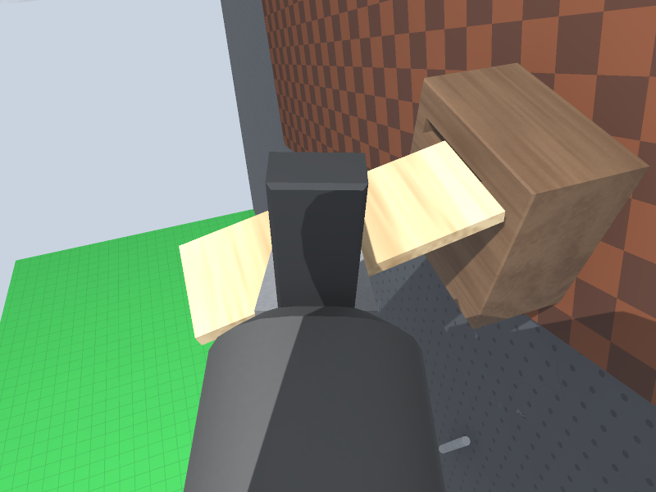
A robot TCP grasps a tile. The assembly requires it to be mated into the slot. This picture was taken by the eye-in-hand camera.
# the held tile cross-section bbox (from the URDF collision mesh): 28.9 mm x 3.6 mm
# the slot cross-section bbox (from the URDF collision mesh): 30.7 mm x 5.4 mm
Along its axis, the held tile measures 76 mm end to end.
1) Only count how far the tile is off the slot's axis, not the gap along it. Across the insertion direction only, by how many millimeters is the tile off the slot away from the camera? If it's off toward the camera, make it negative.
-13.3 mm
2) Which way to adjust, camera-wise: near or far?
Far.
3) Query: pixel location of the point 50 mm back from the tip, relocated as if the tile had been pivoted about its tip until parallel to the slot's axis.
[281, 221]
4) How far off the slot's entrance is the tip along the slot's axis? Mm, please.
2.5 mm
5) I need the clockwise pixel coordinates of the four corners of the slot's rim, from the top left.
[426, 117], [481, 181], [476, 197], [422, 132]
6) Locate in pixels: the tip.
[473, 178]
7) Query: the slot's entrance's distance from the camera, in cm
13.8 cm
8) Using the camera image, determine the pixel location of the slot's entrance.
[449, 154]
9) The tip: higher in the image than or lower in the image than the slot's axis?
Lower
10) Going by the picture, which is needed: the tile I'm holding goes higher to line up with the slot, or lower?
higher
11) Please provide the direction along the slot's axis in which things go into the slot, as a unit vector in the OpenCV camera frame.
[0.94, -0.23, 0.24]
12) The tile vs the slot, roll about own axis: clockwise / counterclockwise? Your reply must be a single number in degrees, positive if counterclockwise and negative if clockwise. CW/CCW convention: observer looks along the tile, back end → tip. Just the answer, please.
0
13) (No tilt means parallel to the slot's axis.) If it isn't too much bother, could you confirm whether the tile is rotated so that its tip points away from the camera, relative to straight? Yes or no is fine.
No
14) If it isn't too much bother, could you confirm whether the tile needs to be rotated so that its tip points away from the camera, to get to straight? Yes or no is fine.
Yes
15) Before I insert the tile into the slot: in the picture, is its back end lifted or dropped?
Dropped
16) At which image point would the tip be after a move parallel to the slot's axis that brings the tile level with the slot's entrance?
[481, 176]
